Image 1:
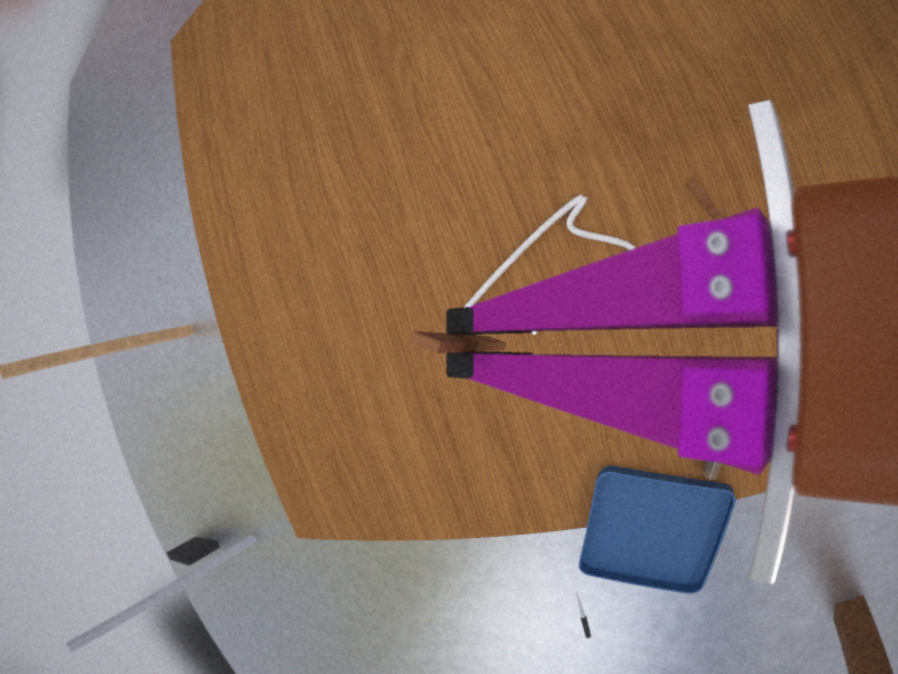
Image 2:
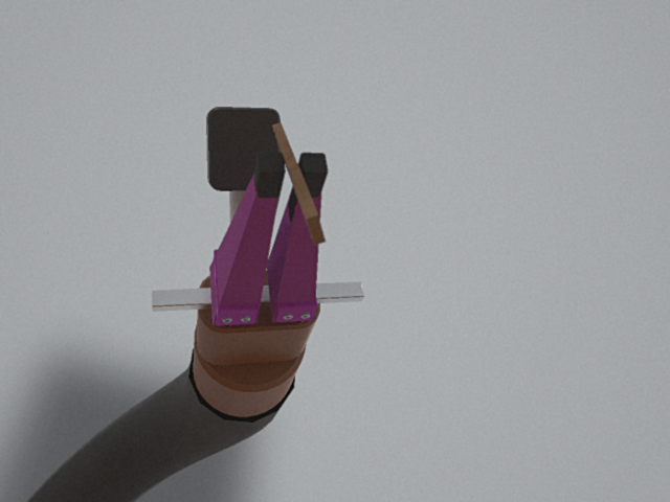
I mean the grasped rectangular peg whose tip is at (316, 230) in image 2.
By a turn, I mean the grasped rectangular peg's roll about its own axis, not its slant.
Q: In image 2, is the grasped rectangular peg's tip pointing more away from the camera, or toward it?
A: Toward
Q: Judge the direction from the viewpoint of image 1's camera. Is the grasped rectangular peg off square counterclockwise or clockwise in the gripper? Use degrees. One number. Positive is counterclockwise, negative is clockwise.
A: -19
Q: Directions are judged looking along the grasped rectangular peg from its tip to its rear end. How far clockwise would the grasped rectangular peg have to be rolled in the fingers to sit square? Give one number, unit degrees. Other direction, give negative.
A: 19
